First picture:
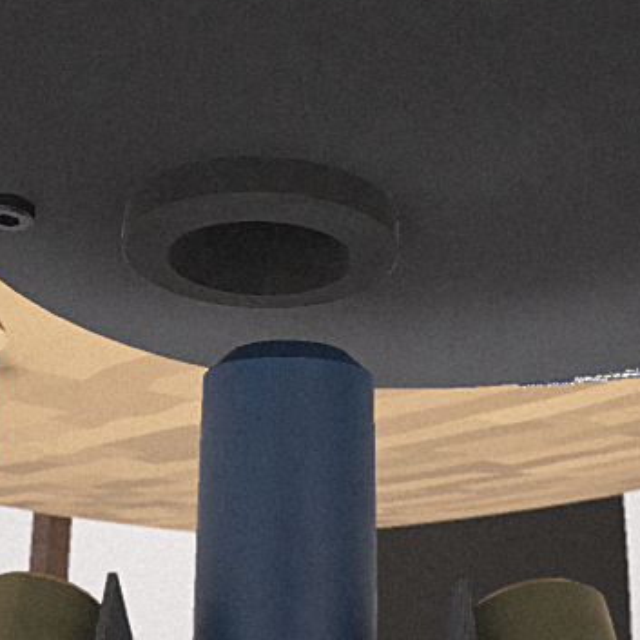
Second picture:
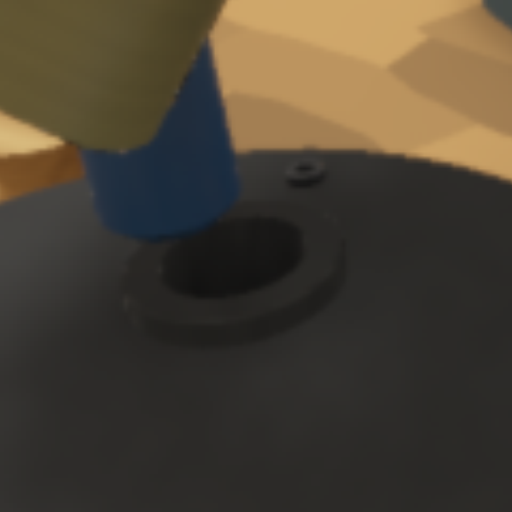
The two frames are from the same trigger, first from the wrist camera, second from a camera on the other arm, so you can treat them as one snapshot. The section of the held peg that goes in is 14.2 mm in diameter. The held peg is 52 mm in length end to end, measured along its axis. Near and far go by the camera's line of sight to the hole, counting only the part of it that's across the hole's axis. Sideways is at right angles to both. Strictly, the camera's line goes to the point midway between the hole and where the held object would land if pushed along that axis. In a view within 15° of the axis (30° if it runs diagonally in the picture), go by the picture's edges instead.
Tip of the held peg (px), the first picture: (288, 358)
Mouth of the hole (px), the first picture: (260, 262)
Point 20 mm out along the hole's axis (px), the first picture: (253, 506)
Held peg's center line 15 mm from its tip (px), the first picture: (286, 537)
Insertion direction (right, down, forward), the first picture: [0.01, -0.89, 0.46]
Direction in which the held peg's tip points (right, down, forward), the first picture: [0.01, -0.89, 0.46]
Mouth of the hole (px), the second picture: (233, 255)
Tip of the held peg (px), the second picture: (173, 214)
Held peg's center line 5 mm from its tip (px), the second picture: (163, 172)
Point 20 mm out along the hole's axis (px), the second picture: (196, 87)
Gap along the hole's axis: 7.0 mm
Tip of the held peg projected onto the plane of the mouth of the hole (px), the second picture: (187, 271)
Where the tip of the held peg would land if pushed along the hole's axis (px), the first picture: (289, 281)

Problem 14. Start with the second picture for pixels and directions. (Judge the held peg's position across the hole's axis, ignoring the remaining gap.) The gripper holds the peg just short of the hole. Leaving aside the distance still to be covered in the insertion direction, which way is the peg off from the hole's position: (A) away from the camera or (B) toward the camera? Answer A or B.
B

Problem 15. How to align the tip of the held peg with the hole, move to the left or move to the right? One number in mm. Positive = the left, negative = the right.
-4.8

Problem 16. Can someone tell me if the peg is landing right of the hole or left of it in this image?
It's landing left of it.
